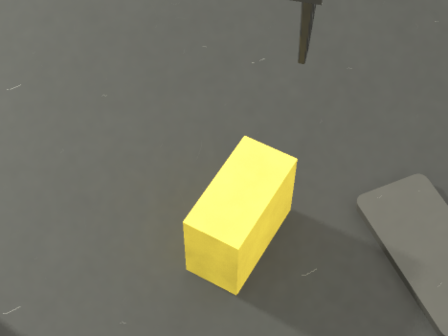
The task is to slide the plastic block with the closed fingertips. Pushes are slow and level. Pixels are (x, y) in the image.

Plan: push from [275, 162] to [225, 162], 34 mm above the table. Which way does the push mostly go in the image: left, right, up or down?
left

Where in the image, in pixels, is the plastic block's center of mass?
[240, 215]

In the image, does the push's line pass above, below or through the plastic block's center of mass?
Above it

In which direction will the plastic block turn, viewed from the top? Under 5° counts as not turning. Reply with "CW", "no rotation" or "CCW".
CCW
